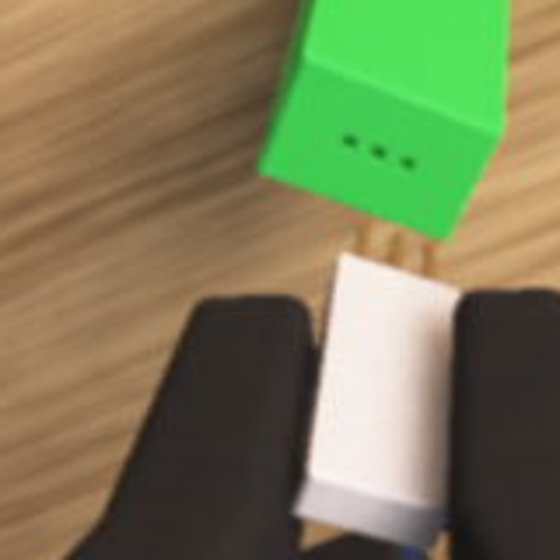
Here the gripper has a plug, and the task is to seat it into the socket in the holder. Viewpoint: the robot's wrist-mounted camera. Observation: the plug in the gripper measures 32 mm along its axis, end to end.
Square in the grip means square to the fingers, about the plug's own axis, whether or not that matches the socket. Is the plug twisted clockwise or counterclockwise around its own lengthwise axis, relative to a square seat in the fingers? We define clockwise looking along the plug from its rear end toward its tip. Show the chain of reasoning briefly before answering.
Across its tip, its midline runs from (359, 223) to (435, 248)
Square in the fingers, that would run from (357, 236) to (437, 234)
So it's rolled about 22° clockwise
Answer: clockwise

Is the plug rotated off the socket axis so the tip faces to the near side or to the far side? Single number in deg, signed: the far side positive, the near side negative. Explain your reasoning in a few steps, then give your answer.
If it were straight, the plug would be seen about 33° from end-on
It's seen about 30° from end-on
Its rear end leans 33 - 30 = 3° to the near side, so its tip points to the far side
Answer: +3

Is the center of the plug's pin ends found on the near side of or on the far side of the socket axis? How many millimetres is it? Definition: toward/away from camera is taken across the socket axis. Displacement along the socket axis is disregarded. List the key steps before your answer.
Tip at (397, 235), socket at (377, 154)
Gap along the axis ≈ 16.3 mm
Pushed straight in, it lands at (411, 126)
Its miss has a component of 32.5 px to the near side
Scale that way ≈ 10.63 px/mm
Offset = 32.5 / 10.63 = 3.1 mm
Answer: near side, 3.1 mm

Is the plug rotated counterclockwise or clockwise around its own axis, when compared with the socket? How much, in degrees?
counterclockwise, 3 deg

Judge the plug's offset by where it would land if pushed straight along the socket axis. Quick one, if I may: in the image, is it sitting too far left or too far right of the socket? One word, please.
right

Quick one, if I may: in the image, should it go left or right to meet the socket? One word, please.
left

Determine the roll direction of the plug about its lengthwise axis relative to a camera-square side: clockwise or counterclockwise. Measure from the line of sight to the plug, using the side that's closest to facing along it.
clockwise

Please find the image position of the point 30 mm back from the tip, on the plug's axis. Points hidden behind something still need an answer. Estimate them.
(373, 494)

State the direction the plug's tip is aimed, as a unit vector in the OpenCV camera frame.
[-0.02, -0.57, 0.82]

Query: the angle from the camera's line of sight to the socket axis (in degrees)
31 deg

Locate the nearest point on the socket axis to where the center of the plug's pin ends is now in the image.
(360, 264)

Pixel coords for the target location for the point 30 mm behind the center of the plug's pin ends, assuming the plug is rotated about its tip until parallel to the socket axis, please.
(361, 515)

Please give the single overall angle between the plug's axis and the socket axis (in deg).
3 deg
